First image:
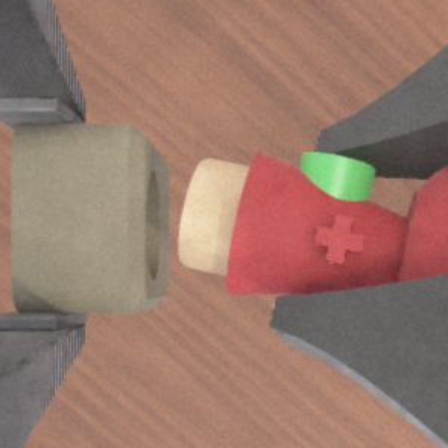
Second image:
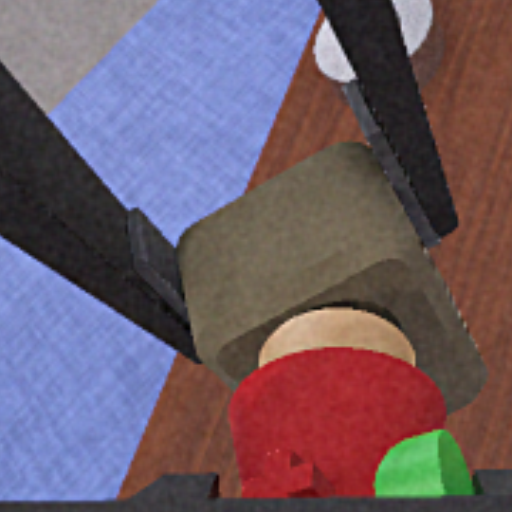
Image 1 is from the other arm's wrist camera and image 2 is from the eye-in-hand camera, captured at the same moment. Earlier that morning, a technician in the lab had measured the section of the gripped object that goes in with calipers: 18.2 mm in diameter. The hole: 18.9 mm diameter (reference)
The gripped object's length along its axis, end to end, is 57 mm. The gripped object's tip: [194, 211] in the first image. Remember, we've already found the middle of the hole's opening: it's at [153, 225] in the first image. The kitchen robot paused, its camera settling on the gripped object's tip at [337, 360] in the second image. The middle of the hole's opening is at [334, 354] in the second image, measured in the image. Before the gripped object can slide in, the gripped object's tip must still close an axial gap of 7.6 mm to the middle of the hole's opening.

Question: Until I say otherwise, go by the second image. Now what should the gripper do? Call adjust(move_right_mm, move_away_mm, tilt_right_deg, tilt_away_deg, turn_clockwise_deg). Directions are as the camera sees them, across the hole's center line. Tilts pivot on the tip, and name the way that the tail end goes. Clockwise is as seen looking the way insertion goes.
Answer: adjust(-0.1, 7.6, 14, 3, 0)
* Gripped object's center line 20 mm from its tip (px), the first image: [312, 237]
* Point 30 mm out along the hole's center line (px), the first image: [325, 226]
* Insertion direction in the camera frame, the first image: [-1.00, 0.00, -0.01]
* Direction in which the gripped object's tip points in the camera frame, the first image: [-0.97, -0.22, 0.10]
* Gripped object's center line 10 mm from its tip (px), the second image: [337, 429]
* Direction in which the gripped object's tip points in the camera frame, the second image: [-0.01, -0.78, 0.63]
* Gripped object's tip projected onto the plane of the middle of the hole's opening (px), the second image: [322, 315]
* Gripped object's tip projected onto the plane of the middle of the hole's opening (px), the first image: [148, 211]
